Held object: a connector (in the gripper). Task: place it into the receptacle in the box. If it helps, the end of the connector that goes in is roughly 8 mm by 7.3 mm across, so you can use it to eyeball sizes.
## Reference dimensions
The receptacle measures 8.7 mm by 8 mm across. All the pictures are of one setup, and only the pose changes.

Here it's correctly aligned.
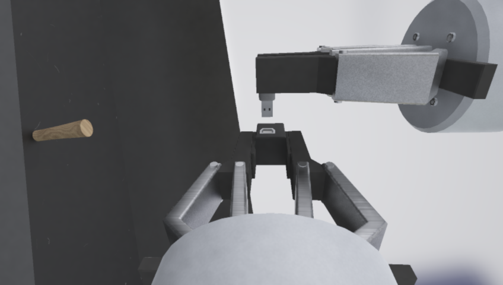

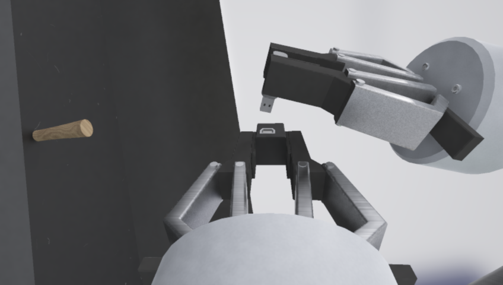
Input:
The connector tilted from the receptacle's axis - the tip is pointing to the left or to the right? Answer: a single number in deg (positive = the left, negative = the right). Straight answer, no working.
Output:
14
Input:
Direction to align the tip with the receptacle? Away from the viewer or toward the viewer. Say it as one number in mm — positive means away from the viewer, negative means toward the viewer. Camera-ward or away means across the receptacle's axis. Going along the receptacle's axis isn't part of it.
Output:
0
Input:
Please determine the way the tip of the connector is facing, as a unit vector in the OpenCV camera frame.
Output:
[-0.20, 0.77, 0.60]

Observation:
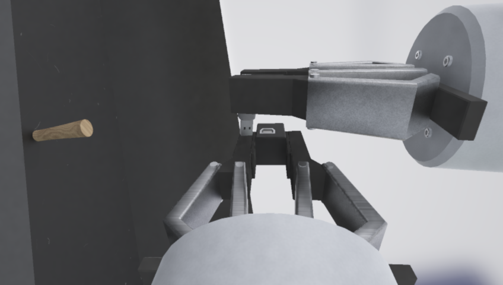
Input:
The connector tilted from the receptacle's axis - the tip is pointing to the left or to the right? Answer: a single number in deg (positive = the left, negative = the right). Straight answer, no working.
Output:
5
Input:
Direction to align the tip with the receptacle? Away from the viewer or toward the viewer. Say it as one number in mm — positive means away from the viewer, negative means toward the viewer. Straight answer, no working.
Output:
9
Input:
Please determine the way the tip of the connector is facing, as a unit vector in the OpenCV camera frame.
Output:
[-0.06, 0.90, 0.43]

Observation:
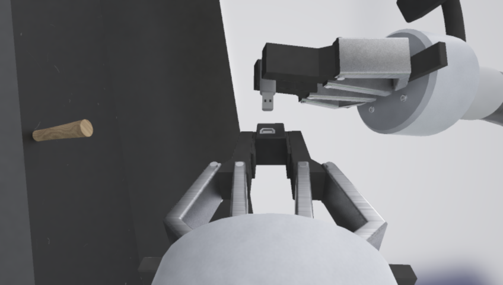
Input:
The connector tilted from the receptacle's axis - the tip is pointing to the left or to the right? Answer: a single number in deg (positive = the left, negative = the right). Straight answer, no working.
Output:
1
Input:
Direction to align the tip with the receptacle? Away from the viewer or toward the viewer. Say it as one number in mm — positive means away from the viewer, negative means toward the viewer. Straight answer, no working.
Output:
0
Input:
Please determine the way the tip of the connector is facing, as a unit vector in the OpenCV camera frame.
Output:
[-0.02, 0.99, -0.14]

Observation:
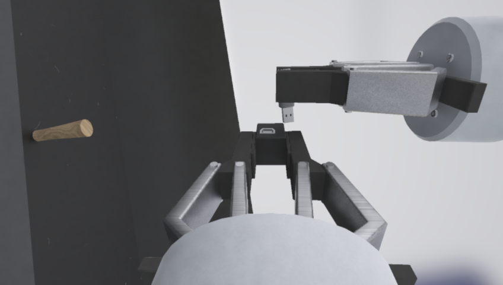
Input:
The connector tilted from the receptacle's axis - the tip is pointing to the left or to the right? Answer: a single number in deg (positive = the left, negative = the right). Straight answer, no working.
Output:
-6
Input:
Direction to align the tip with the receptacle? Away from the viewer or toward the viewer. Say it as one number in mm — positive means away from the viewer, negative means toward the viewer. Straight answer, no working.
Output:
-16
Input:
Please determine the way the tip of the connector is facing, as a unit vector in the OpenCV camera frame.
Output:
[0.12, 0.96, 0.27]

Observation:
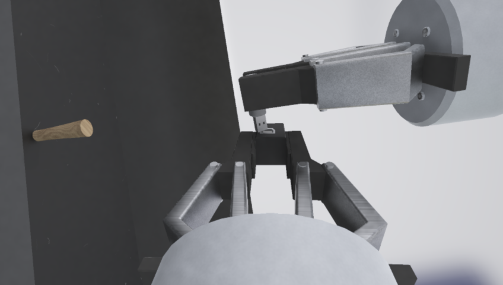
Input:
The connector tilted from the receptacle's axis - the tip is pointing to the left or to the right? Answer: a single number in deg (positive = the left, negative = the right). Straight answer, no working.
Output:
-8
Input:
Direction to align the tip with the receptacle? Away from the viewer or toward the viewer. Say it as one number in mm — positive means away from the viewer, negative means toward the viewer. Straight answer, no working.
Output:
0
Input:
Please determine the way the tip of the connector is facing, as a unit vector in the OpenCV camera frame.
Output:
[0.18, 0.91, 0.37]

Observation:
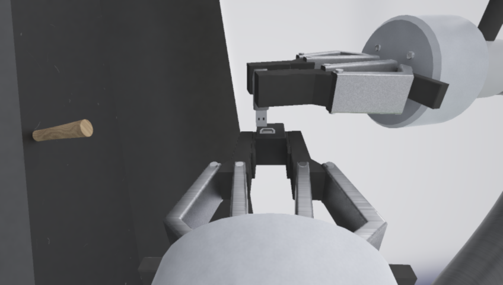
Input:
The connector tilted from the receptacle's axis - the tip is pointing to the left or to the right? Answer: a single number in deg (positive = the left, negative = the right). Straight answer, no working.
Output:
0
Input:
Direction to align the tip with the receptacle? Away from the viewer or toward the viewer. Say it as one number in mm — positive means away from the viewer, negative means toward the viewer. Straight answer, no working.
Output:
-1
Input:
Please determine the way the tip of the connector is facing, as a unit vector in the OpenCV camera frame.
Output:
[0.02, 0.96, 0.27]

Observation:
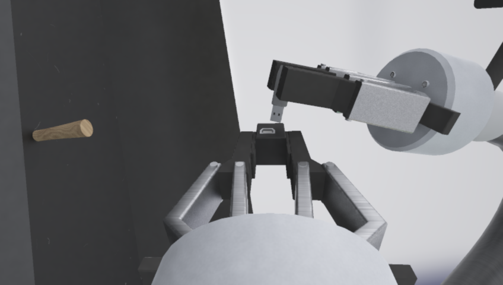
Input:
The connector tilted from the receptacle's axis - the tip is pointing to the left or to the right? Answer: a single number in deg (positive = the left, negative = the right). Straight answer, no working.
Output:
12
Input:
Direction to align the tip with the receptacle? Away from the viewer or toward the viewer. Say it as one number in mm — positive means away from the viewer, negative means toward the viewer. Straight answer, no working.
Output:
-6
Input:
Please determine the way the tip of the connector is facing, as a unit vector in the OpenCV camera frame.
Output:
[-0.18, 0.95, 0.26]
